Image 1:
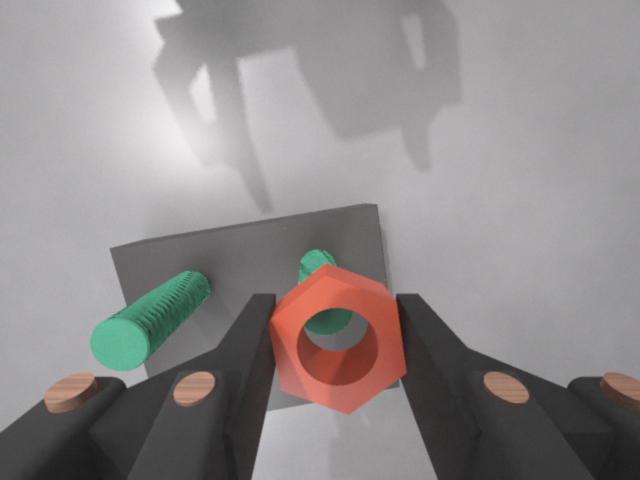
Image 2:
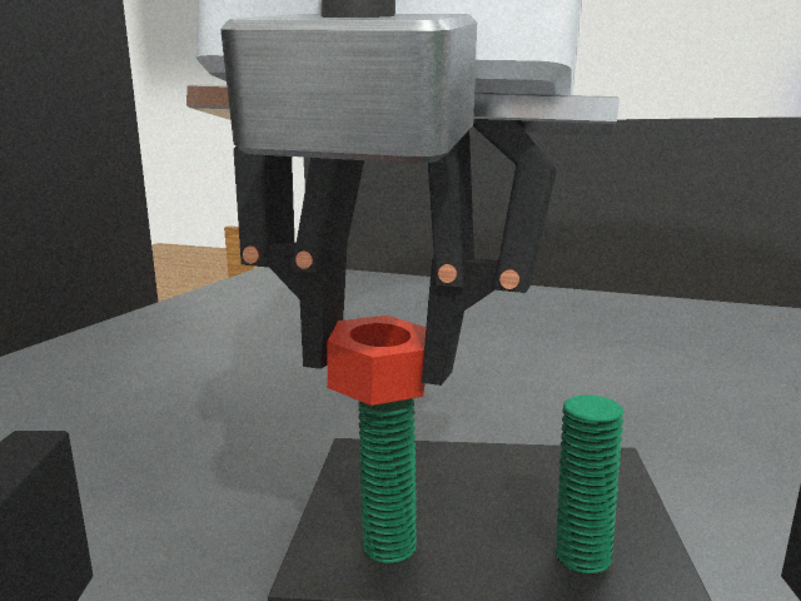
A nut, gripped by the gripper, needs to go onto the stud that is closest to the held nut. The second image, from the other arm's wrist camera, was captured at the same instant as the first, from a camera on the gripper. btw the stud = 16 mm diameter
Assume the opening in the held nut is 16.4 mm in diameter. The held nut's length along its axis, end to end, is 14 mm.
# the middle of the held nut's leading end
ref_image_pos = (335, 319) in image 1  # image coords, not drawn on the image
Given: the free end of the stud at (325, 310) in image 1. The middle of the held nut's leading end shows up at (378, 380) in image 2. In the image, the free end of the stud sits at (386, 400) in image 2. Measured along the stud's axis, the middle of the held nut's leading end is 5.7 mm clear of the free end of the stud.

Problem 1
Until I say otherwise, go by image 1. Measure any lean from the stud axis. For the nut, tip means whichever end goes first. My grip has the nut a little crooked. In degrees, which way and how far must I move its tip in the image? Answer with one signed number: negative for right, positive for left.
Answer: 4°
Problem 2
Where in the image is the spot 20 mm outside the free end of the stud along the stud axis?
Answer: (332, 352)
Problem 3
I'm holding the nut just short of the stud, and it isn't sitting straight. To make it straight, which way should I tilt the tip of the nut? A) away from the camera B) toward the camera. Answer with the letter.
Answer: B
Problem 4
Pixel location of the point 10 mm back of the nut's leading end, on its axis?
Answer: (336, 338)
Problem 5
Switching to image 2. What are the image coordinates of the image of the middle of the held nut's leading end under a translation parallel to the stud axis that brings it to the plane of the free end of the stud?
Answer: (378, 399)
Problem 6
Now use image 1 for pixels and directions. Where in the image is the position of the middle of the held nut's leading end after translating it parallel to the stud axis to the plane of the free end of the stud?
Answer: (333, 310)
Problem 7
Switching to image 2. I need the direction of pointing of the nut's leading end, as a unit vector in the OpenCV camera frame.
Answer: [-0.05, 0.94, 0.33]
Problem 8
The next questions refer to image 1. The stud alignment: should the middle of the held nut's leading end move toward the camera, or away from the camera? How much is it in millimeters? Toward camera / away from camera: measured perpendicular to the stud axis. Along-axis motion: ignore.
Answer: toward, 0.5 mm
